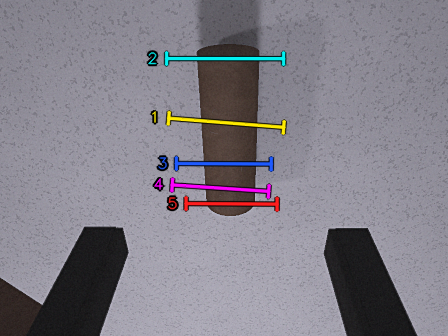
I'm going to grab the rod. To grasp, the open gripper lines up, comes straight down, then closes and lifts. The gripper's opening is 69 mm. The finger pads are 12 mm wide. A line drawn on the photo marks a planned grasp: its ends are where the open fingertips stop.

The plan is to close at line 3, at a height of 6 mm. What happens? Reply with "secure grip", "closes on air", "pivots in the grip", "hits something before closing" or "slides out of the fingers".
secure grip
